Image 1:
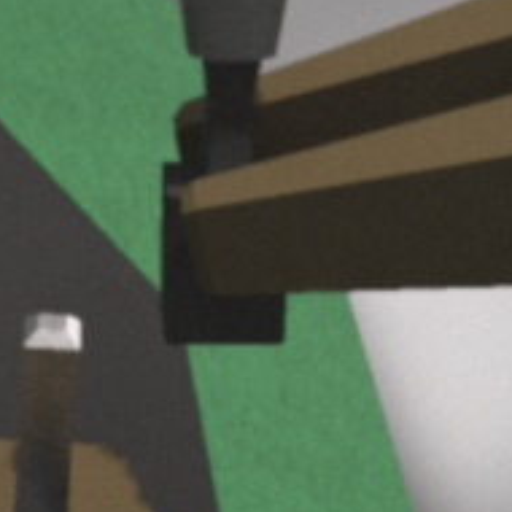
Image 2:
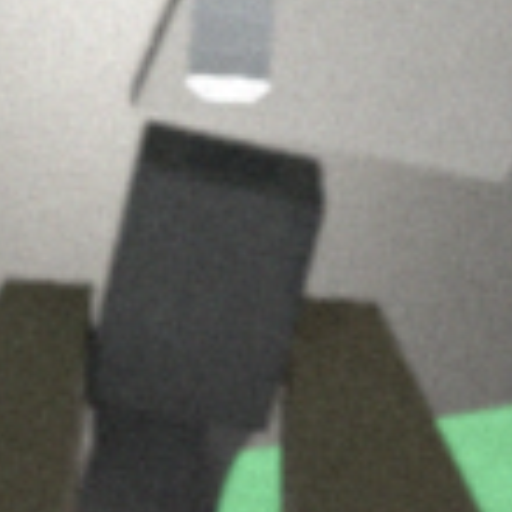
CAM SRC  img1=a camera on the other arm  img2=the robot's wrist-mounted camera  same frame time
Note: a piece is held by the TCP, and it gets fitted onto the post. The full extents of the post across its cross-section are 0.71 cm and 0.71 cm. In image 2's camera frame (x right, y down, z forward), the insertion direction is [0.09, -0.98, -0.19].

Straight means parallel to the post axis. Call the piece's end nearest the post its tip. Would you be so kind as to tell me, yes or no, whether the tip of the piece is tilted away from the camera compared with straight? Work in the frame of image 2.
No
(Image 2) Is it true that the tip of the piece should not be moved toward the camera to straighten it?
Yes
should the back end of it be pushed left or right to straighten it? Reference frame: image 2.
right
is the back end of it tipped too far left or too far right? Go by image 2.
left
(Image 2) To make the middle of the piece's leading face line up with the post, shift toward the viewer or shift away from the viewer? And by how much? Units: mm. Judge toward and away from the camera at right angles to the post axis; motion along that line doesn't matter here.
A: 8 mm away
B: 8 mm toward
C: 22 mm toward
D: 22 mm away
D
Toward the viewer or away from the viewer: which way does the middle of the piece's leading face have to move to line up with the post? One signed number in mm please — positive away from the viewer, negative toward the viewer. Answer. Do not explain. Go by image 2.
22
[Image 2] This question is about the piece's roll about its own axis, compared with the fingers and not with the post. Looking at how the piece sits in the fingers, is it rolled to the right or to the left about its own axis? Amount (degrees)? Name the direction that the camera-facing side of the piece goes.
Left, 0.4°
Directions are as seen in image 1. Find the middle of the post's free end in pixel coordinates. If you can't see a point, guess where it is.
x=52, y=322
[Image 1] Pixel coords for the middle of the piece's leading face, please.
x=220, y=323
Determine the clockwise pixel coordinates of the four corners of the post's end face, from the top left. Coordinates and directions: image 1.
x=38, y=313, x=67, y=315, x=66, y=330, x=37, y=328
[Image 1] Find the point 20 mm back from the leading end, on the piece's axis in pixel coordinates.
x=225, y=173
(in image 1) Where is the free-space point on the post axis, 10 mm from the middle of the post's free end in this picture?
x=56, y=254
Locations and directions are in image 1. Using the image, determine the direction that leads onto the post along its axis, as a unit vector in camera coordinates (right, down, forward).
[-0.11, 0.83, 0.55]
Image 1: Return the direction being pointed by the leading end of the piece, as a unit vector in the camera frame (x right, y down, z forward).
[-0.02, 0.91, 0.42]
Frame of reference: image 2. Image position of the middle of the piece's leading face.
x=233, y=160
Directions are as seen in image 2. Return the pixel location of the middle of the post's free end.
x=227, y=94
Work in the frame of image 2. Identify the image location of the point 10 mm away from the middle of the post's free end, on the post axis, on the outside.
x=219, y=204
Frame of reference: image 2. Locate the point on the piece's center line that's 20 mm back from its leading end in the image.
x=176, y=390
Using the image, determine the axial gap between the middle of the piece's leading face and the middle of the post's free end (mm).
2 mm
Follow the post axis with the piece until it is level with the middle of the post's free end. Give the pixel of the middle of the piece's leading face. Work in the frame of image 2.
x=234, y=138
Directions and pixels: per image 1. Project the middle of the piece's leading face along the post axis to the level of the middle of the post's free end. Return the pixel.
x=218, y=335
